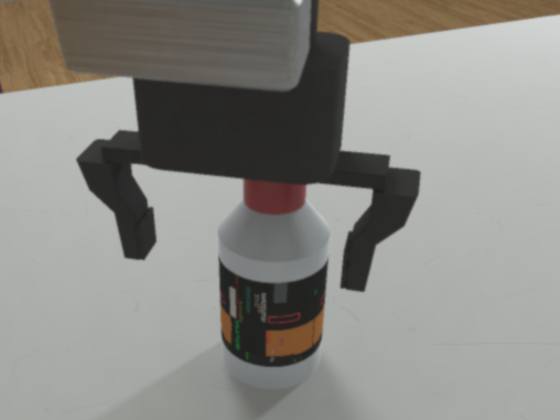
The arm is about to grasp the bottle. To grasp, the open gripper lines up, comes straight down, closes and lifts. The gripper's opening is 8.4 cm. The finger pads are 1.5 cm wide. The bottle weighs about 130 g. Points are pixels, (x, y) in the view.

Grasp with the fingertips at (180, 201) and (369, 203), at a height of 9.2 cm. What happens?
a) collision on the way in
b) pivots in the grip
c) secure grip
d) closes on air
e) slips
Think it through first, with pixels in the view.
Way in: clear.
The fingers overlap it by 1.8 cm from their tips.
Width at the pads: 2.7 cm
Once gripped, the pads press on it head-on.
Weight: about 130 g
Center of mass: (272, 283), 0.0 cm horizontally from the middle of where it's gripped
The pads can hold that.
Answer: c
